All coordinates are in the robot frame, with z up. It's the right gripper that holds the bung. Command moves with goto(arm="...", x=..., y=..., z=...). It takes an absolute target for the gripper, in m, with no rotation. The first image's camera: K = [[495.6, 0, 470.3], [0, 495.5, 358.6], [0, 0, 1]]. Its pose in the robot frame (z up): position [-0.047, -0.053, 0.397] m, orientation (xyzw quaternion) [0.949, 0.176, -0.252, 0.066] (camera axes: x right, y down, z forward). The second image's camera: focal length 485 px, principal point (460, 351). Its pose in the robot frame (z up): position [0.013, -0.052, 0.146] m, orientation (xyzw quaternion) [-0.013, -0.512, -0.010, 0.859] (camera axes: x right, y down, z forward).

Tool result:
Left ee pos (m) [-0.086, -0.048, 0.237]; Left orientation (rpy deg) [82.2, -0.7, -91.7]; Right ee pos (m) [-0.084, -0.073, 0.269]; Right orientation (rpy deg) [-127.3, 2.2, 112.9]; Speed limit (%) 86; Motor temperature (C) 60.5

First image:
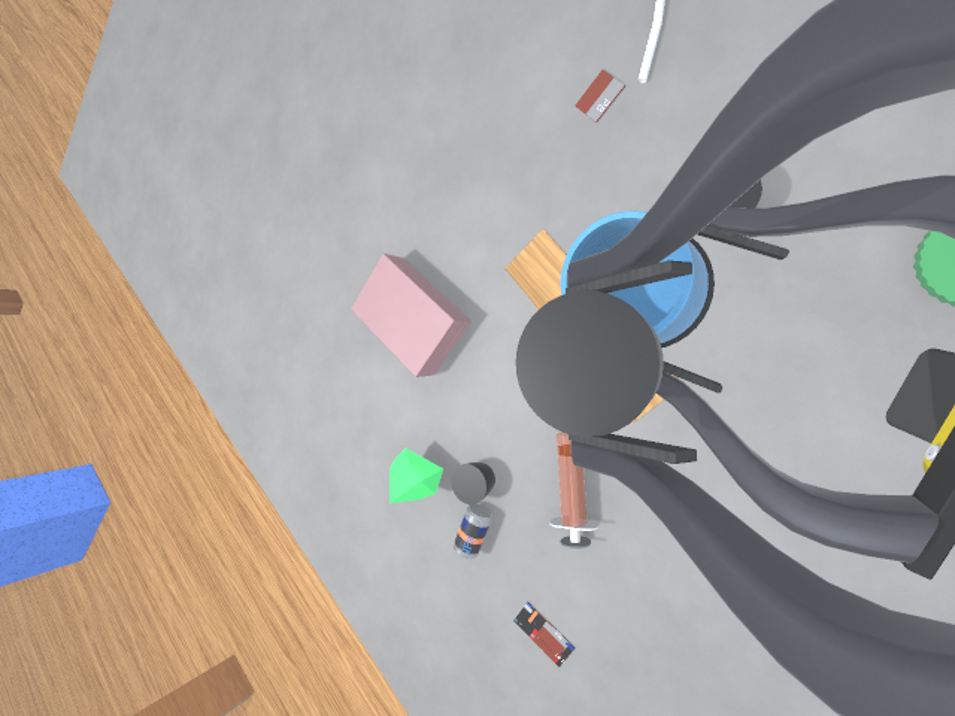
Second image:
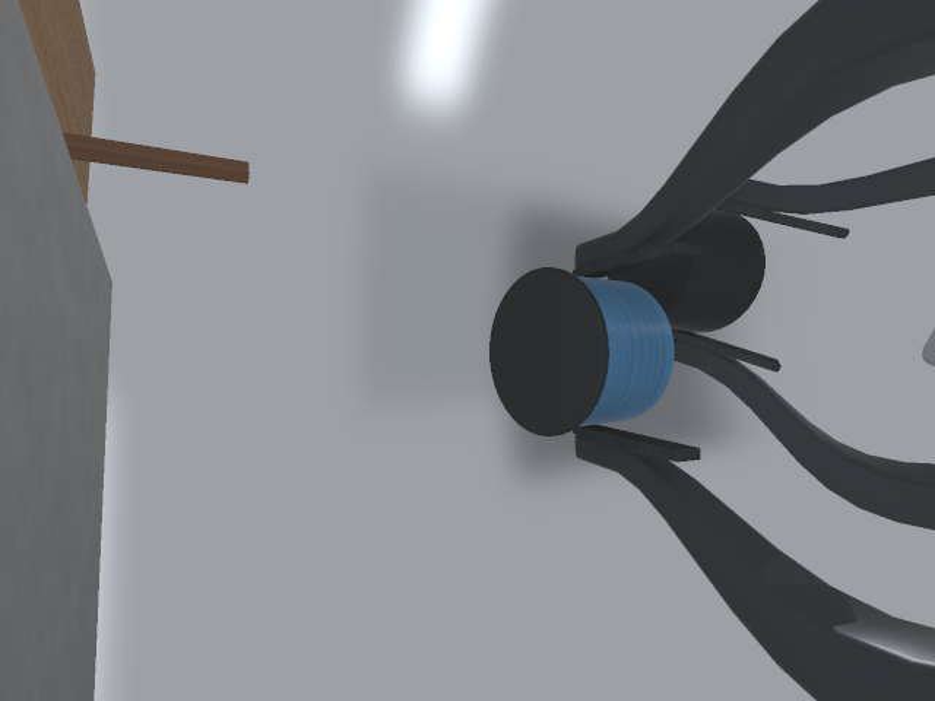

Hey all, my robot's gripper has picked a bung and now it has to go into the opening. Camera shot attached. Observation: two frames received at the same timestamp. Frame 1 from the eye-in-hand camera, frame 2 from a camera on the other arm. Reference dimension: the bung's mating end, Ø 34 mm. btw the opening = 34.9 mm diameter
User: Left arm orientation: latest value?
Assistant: [82.2, -0.7, -91.7]

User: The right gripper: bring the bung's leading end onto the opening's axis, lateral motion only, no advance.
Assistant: goto(arm="right", x=-0.091, y=-0.049, z=0.268)
